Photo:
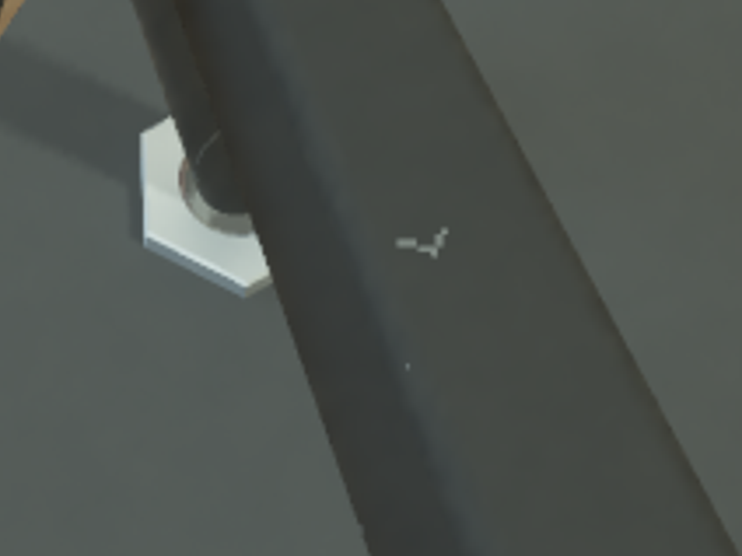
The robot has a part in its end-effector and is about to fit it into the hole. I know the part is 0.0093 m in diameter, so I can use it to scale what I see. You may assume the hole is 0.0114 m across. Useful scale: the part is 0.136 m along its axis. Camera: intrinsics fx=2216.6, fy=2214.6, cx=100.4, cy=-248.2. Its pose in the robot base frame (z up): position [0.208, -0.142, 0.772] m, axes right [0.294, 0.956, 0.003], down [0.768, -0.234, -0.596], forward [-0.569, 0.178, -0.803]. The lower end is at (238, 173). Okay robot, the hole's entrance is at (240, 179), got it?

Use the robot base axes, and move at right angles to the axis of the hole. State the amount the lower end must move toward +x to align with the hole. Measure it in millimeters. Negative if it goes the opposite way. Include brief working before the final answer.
Move to the right ≈ 0.2 mm, along [0.43, 0.90, 0.00]
Move away from the viewer ≈ 0.4 mm, along [-0.90, 0.43, 0.00]
x: 0.2 × 0.43 + 0.4 × -0.9 = -0.3 mm
=> -0.3
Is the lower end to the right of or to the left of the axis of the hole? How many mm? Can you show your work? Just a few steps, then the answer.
Lower end at (238, 173), hole at (240, 179)
Gap along the axis ≈ 2.3 mm
Pushed straight in, it lands at (237, 183)
Its miss has a component of 2.0 px to the left
Scale that way ≈ 9.63 px/mm
Offset = 2.0 / 9.63 = 0.2 mm
=> 0.2 mm left
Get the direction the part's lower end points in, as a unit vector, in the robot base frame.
[0.06, 0.18, -0.98]
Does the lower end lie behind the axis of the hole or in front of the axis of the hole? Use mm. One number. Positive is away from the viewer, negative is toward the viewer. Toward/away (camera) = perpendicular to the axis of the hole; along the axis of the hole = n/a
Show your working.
Lower end at (238, 173), hole at (240, 179)
Gap along the axis ≈ 2.3 mm
Pushed straight in, it lands at (237, 183)
Its miss has a component of 3.8 px toward the viewer
Scale that way ≈ 8.77 px/mm
Offset = 3.8 / 8.77 = 0.4 mm
=> -0.4
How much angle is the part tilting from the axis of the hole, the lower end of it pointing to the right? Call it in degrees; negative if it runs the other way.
+11
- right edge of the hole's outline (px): (294, 187)
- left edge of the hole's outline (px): (185, 172)
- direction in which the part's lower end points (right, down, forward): [0.19, 0.59, 0.78]
